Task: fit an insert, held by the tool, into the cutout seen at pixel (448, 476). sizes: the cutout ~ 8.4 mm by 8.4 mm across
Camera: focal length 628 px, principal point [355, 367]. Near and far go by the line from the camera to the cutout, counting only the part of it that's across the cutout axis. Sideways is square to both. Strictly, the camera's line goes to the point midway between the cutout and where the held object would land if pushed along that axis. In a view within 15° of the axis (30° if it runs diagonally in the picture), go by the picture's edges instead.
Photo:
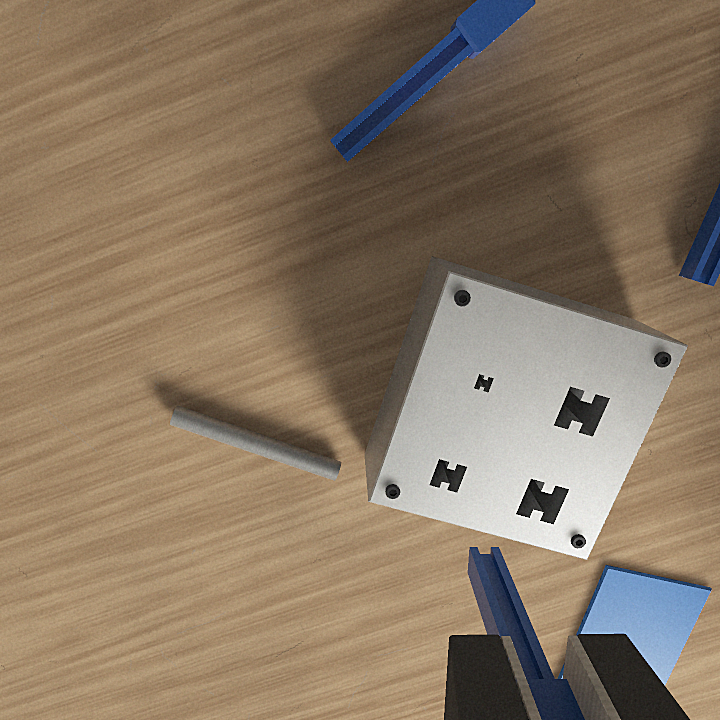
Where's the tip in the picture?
[483, 559]

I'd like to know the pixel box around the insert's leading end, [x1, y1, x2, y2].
[467, 547, 498, 572]

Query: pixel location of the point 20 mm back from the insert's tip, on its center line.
[502, 612]

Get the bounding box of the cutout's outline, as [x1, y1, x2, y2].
[429, 459, 466, 492]

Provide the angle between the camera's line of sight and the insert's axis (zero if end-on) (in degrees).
36°

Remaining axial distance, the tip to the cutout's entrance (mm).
23.6 mm

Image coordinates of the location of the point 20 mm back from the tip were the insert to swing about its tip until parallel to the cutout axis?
[502, 612]

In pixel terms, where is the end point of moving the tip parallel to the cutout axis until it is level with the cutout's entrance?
[465, 512]

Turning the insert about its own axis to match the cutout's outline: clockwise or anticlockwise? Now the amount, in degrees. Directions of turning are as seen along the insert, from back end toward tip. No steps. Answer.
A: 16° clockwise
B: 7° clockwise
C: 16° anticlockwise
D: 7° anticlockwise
A

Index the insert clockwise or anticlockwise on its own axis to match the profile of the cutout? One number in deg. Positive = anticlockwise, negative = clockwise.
-16

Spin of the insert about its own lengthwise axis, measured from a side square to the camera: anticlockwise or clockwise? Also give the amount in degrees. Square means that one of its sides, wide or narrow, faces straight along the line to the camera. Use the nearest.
clockwise, 21°

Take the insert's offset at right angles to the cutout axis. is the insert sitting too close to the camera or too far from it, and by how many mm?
too far from the camera, 12.6 mm

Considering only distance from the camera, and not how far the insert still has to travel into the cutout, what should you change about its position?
Move it closer to the camera
